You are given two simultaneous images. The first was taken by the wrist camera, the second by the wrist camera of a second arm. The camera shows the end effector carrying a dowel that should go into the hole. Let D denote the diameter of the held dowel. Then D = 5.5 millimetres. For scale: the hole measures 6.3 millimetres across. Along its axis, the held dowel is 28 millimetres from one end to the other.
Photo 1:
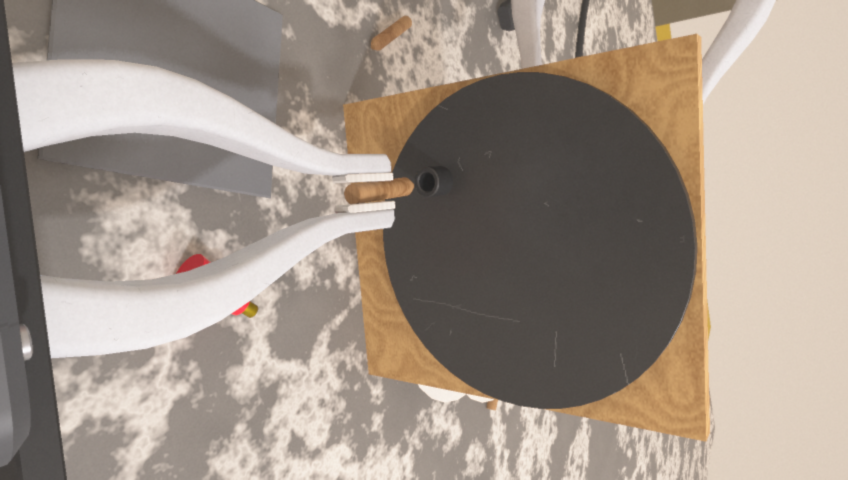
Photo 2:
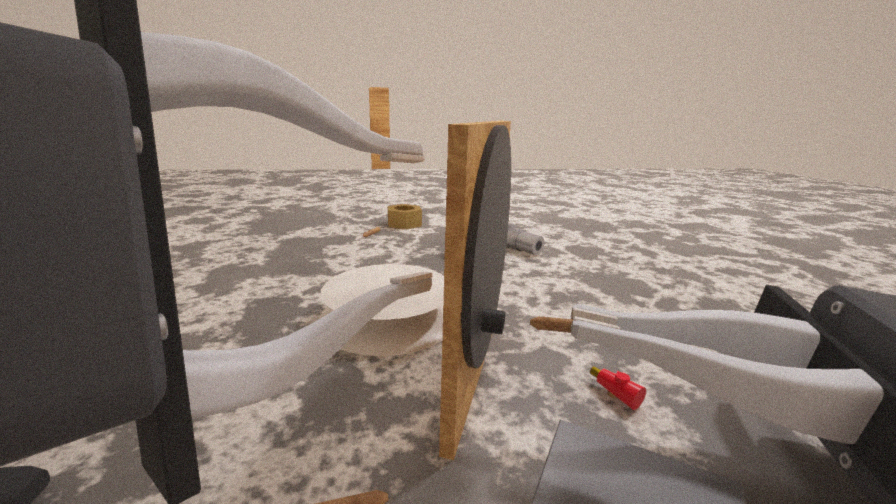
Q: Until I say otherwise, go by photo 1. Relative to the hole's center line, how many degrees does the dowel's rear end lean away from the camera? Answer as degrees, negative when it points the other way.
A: -3
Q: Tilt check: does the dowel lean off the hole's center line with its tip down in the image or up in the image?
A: Up
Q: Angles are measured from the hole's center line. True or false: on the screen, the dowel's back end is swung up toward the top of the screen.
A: False
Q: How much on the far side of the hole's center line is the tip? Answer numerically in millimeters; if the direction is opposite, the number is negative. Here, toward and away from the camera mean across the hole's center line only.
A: -2
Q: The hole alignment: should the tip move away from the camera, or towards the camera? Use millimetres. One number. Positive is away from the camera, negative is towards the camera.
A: 2
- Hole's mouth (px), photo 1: [426, 182]
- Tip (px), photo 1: [411, 185]
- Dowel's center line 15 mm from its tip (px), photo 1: [381, 190]
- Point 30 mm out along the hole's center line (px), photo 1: [363, 187]
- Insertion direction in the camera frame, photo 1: [0.59, -0.14, 0.80]
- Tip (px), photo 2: [529, 322]
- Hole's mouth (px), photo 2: [503, 323]
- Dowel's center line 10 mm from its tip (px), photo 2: [554, 324]
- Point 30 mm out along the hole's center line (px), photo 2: [578, 334]
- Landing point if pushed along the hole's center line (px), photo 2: [504, 318]
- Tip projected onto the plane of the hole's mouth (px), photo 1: [430, 183]
